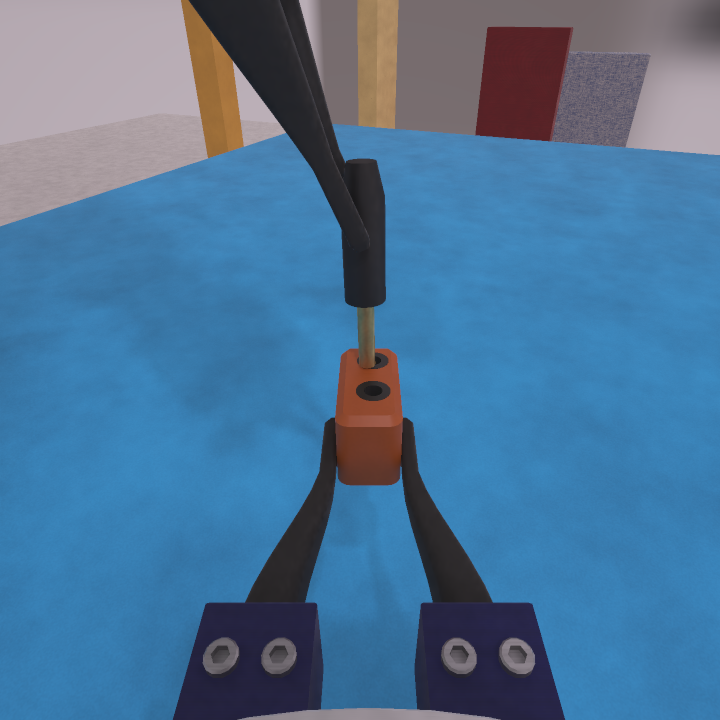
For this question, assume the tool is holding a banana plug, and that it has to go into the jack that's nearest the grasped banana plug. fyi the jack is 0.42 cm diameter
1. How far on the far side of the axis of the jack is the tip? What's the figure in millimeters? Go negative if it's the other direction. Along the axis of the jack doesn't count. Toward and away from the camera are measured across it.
-3
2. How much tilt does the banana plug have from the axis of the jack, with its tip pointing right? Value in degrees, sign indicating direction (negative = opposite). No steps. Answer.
+1
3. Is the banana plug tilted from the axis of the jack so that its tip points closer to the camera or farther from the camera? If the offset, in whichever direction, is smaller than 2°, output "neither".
neither
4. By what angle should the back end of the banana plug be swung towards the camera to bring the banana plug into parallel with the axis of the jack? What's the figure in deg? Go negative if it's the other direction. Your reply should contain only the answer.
+1
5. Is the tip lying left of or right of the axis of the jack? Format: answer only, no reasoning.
left
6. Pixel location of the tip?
(367, 366)
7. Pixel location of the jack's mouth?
(372, 360)
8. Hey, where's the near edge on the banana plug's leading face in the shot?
(367, 369)
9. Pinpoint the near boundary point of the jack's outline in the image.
(372, 365)
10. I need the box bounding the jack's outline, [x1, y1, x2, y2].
[364, 356, 381, 365]
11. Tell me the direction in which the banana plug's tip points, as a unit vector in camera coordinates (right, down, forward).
[0.02, 0.86, 0.50]
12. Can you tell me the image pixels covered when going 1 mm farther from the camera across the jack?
2.1
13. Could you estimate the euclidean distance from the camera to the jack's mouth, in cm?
12.5 cm
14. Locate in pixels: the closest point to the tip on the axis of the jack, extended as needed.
(372, 359)
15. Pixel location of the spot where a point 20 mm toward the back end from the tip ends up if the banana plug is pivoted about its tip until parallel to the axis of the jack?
(367, 291)
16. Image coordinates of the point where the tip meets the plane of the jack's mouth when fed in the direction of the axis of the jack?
(367, 366)
